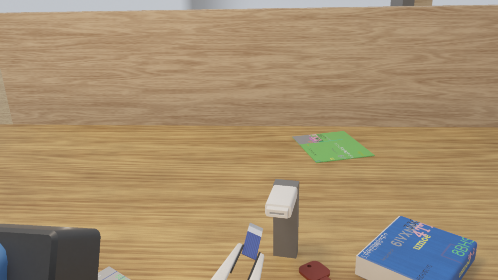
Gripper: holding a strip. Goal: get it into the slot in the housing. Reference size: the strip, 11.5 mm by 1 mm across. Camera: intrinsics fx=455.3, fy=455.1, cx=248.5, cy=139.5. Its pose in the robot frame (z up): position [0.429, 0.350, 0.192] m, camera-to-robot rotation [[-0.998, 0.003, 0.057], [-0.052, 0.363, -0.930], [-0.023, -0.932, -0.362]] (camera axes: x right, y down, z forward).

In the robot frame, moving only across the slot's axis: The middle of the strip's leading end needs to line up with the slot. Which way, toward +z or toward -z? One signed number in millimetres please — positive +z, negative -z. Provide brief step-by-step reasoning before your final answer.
Move to the right ≈ 11.7 mm, along [-0.93, 0.18, -0.33]
Move away from the viewer ≈ -6.4 mm, along [0.32, -0.06, -0.94]
z: 11.7 × -0.33 + -6.4 × -0.94 = 2.2 mm
=> 2.2

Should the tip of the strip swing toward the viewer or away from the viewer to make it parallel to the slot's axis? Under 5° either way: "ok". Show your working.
If it were straight, the strip would be seen about 34° from end-on
It's seen about 41° from end-on
Its back end leans 41 - 34 = 7° away from the viewer, so its tip points toward the viewer
=> Away

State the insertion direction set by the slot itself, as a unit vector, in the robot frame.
[-0.19, -0.98, 0.00]

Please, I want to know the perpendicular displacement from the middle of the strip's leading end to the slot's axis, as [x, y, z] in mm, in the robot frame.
[-12.9, 2.5, 2.2]

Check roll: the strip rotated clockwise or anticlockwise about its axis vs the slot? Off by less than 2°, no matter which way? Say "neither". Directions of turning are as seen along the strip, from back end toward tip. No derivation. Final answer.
Clockwise

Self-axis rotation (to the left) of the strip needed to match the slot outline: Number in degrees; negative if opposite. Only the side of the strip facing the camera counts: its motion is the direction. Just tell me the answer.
26

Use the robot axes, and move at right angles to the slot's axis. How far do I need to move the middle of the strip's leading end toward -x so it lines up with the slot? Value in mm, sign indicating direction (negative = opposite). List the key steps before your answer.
Move to the right ≈ 11.7 mm, along [-0.93, 0.18, -0.33]
Move away from the viewer ≈ -6.4 mm, along [0.32, -0.06, -0.94]
x: 11.7 × -0.93 + -6.4 × 0.32 = -12.9 mm
=> 12.9

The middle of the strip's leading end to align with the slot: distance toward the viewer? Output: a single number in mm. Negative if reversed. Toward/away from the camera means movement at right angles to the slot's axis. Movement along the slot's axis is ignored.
6.4

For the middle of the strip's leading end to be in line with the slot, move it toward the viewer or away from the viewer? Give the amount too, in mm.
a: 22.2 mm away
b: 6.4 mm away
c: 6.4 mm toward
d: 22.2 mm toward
c
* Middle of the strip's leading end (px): [256, 225]
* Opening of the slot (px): [276, 213]
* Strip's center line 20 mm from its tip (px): [252, 243]
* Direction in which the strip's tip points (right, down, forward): [0.17, -0.49, 0.86]
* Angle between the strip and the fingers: 7°
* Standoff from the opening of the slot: 17.8 mm
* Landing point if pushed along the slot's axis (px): [261, 214]
